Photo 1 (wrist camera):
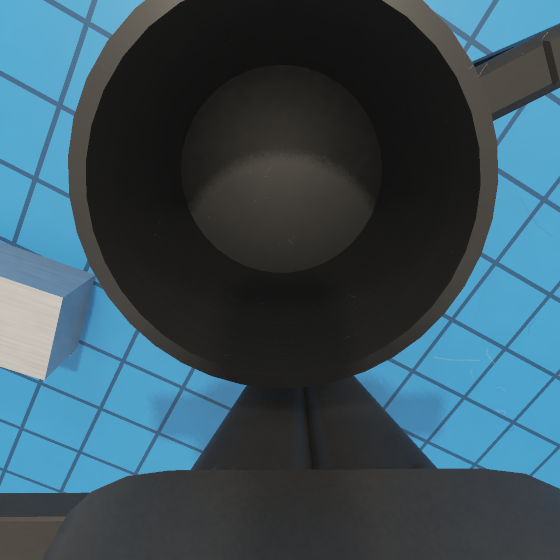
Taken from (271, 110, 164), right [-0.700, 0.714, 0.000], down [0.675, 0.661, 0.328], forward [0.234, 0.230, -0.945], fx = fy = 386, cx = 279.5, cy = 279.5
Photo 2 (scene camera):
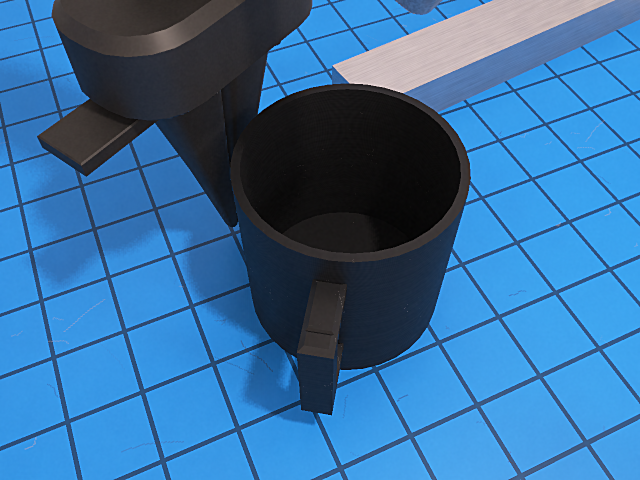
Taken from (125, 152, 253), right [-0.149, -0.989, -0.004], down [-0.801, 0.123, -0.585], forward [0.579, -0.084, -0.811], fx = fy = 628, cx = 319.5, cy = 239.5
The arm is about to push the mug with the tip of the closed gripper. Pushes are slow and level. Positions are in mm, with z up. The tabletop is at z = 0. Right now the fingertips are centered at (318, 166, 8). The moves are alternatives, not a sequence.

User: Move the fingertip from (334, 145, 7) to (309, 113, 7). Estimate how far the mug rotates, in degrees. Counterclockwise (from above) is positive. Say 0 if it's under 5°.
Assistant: -13

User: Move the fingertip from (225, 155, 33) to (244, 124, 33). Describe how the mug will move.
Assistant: It slides, and turns counterclockwise by about 20° (seen from above).

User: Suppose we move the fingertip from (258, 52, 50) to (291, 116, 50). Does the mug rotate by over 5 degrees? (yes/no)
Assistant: yes

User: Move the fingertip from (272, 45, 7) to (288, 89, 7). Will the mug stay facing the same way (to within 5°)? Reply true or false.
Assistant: false
